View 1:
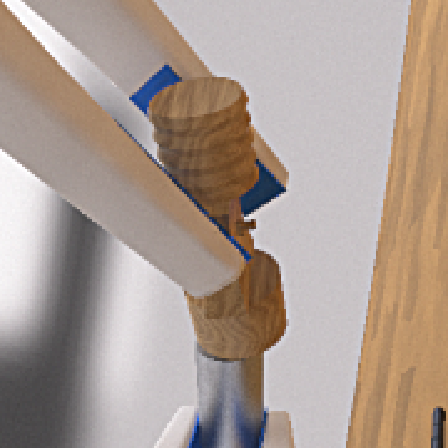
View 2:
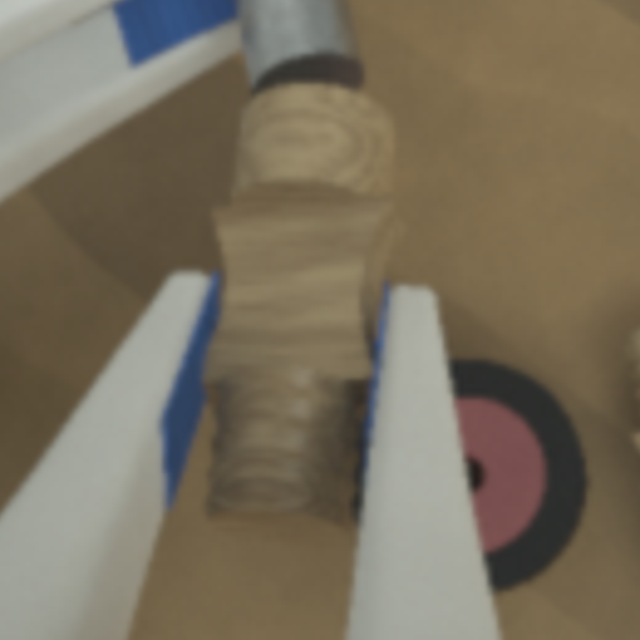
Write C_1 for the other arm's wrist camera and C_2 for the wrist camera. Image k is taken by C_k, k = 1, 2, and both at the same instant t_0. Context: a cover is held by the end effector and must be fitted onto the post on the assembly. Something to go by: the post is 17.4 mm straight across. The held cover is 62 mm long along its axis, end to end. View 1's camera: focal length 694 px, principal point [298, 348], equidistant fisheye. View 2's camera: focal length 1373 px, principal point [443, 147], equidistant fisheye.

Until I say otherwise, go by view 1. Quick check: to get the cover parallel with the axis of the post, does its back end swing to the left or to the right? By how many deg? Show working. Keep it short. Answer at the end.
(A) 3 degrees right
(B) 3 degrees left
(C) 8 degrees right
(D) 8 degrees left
Leading end at [241, 326]
50 mm back along its center line: [206, 149]
If it were straight, that would be at [240, 126]
The difference has a component of 33.6 px to the left
At about 4.79 px/mm, that's 33.6 / 4.79 = 7.0 mm
Its back end leans asin(7.0 / 50) = 8° that way, so its leading end points to the right
So: C
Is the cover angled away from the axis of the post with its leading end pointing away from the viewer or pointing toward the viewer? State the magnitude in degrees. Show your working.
If it were straight, the cover would be seen about 60° from end-on
It's seen about 47° from end-on
Its back end leans 60 - 47 = 13° toward the viewer, so its leading end points away from the viewer
So: 13 degrees away
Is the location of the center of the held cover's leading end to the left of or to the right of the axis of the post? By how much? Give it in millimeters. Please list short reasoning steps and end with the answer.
Leading end at [241, 326], post at [229, 343]
Gap along the axis ≈ 5.3 mm
Pushed straight on, it lands at [241, 344]
Its miss has a component of 12.2 px to the right
Scale that way ≈ 3.98 px/mm
Offset = 12.2 / 3.98 = 3.1 mm
So: 3.1 mm right
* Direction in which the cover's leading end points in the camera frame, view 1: [0.09, 0.69, 0.72]
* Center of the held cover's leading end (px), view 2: [318, 124]
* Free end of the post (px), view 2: [308, 84]
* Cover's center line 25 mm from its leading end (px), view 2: [302, 274]
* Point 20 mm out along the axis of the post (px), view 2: [333, 202]
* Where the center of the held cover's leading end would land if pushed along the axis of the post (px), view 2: [312, 94]
